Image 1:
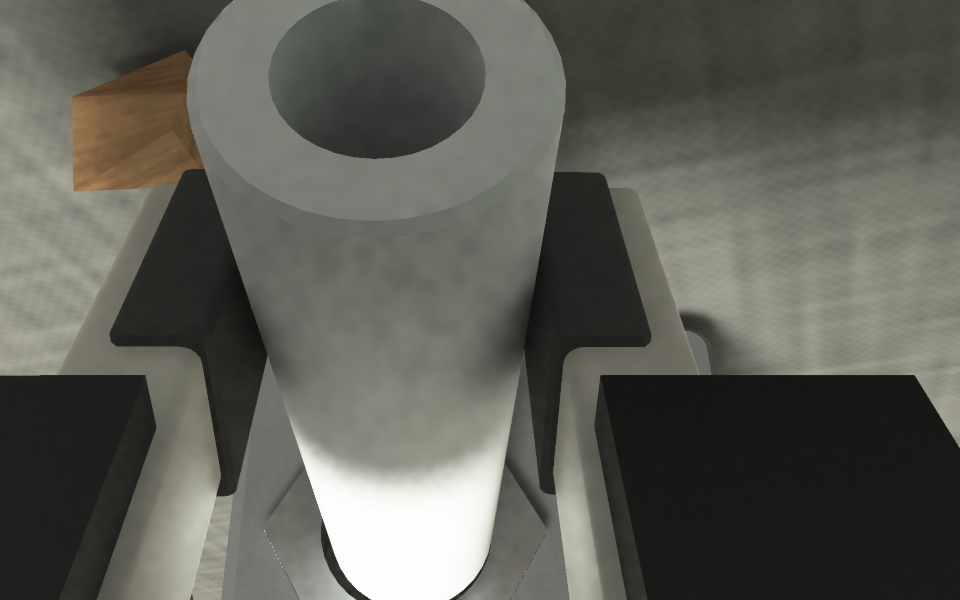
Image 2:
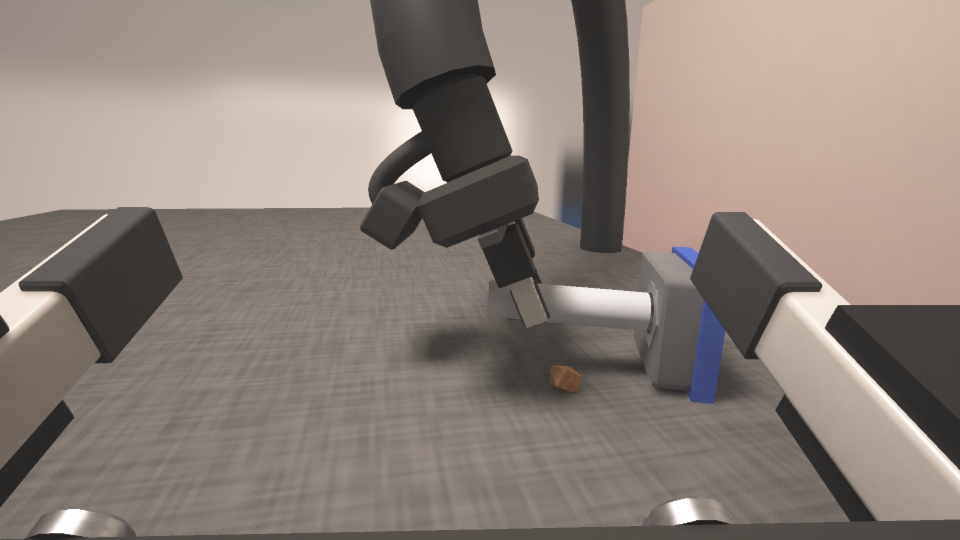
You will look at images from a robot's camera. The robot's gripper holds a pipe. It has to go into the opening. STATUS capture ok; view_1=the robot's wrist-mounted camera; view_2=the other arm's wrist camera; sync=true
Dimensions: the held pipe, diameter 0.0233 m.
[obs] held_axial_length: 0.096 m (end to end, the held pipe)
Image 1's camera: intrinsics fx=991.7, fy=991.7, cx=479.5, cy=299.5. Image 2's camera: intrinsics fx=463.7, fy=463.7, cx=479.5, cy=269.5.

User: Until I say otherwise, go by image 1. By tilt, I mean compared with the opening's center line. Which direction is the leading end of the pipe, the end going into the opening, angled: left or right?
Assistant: right
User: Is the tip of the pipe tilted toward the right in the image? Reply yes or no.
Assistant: yes
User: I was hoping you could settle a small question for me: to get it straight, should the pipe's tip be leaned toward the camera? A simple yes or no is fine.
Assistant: Yes
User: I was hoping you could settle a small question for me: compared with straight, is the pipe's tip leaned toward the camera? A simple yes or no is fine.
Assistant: No
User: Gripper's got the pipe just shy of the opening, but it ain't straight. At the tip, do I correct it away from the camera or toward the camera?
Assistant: Toward
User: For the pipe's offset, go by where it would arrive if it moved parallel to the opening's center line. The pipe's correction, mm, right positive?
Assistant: -1 mm
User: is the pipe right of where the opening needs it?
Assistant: yes
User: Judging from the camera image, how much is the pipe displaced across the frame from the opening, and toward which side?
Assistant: 1 mm toward the right
